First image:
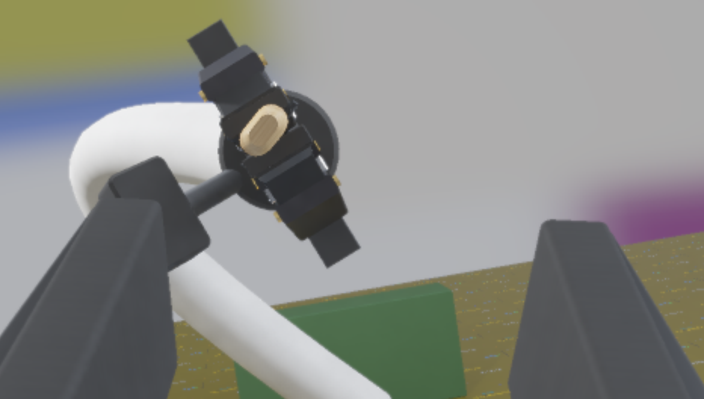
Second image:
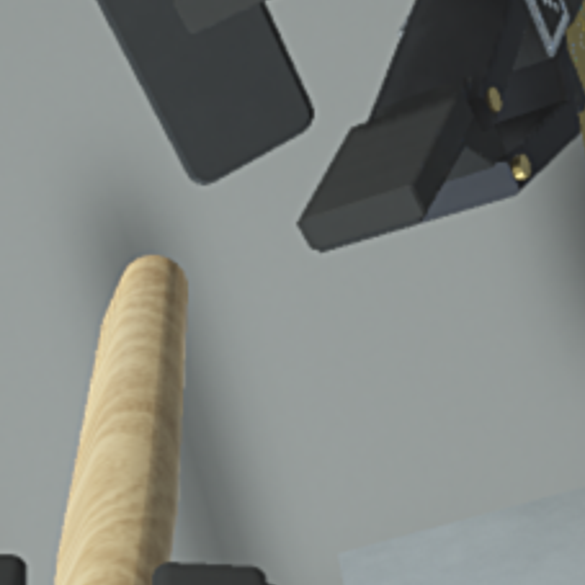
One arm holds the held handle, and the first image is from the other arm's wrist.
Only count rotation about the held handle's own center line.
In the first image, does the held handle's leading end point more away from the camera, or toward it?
toward
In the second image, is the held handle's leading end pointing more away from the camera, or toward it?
away
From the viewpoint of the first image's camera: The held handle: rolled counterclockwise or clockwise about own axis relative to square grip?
counterclockwise
